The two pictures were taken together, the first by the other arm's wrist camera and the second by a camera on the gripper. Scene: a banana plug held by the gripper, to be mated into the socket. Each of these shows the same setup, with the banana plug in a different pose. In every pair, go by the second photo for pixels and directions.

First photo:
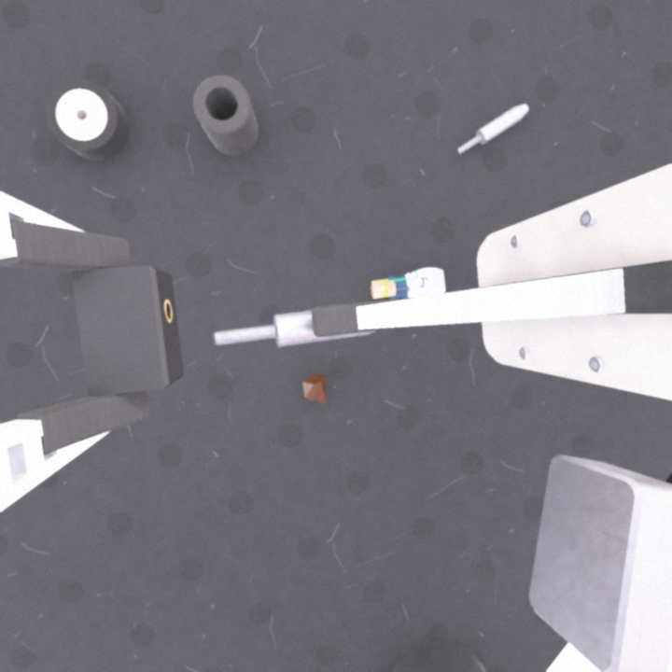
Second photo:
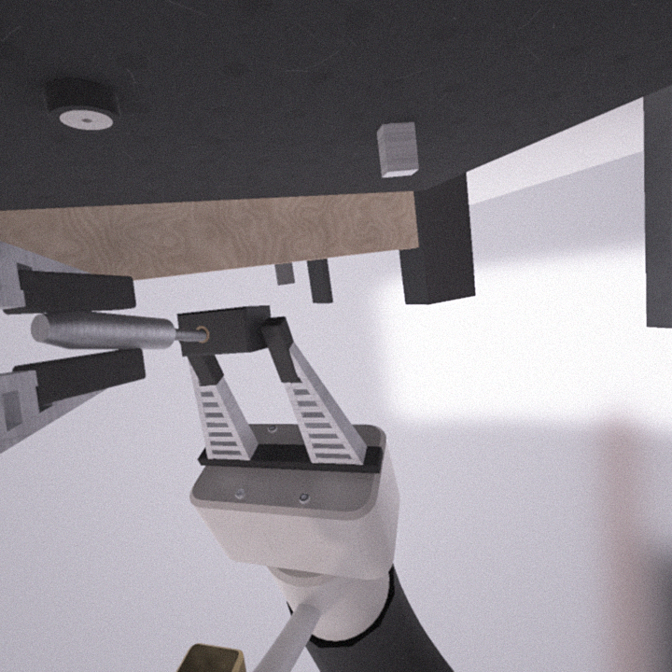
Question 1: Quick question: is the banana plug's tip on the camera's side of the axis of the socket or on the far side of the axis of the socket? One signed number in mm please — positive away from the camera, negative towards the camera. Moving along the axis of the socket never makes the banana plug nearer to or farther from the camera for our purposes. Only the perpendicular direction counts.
-9
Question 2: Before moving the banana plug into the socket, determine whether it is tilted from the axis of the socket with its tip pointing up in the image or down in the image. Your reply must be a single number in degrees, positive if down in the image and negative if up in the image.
8
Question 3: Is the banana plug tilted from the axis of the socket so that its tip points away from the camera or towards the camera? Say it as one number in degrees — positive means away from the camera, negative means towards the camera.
-1
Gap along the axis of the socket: 11 mm

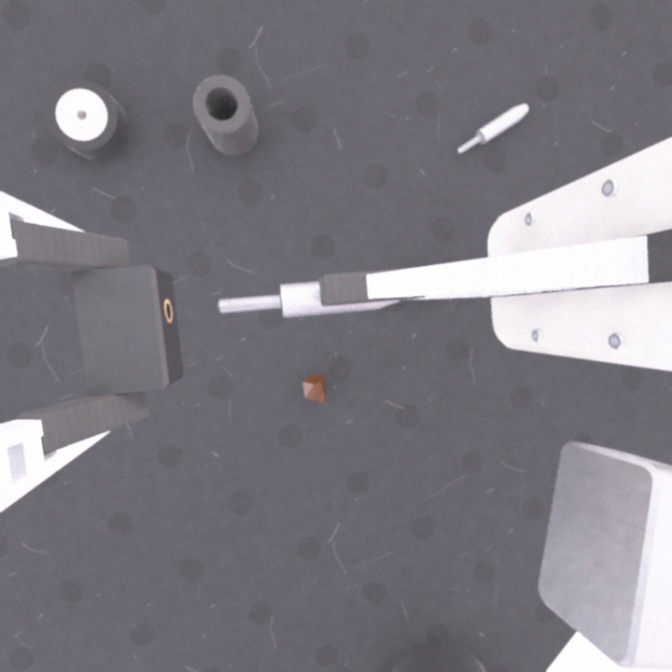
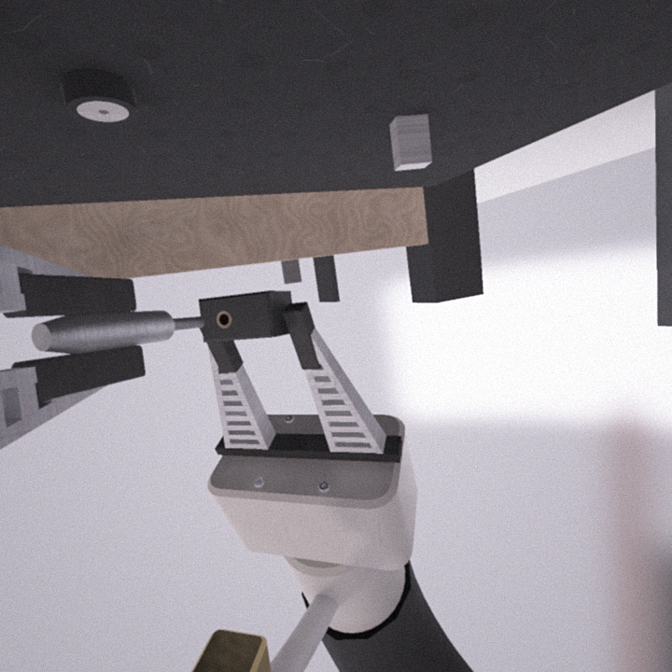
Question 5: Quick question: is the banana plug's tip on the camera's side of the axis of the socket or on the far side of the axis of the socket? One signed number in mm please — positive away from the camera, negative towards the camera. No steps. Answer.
0
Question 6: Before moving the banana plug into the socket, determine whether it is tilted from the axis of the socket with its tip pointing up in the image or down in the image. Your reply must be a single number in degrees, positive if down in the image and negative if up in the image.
0
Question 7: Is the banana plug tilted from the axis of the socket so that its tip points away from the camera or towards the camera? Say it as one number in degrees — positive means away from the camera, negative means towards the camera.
0
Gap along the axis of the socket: 14 mm
